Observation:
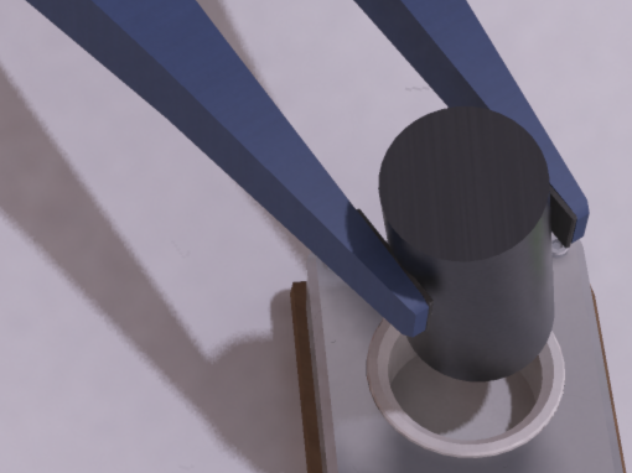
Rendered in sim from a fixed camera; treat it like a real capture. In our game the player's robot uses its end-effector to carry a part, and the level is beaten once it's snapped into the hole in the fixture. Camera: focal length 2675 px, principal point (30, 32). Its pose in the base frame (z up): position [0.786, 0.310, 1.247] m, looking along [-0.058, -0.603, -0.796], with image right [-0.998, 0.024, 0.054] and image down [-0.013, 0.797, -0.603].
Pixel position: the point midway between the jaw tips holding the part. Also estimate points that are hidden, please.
(501, 275)
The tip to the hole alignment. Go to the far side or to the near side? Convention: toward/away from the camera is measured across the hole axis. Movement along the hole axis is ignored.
Near side
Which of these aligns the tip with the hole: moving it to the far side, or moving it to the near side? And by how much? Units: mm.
Near side, 5.4 mm
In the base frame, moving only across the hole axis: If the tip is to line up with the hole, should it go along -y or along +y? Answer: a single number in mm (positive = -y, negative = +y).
-5.0
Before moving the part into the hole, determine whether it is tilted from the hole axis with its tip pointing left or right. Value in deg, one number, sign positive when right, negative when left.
4
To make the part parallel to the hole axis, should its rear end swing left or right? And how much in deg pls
Right, 4°
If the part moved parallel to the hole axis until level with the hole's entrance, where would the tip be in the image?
(473, 343)
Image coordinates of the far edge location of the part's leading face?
(483, 240)
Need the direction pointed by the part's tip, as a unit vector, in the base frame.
[-0.24, -0.17, -0.96]
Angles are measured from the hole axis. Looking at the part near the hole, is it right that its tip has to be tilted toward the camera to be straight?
Yes
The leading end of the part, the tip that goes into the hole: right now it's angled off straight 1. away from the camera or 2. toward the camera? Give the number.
1
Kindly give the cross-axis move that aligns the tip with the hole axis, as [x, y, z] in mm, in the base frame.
[2.2, 5.0, -0.3]
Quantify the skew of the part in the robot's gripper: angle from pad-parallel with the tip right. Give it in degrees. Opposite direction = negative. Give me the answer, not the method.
10
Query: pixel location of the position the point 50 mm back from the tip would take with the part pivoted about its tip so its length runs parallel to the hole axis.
(492, 159)
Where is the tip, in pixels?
(477, 310)
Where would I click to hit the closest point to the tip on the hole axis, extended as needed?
(468, 334)
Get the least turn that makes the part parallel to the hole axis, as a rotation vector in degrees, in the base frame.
[9, -6, -1]
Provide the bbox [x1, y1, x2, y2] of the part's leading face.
[401, 239, 554, 381]
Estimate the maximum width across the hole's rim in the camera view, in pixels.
155 px
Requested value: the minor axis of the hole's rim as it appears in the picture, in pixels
132 px
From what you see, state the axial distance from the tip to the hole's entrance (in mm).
12.1 mm
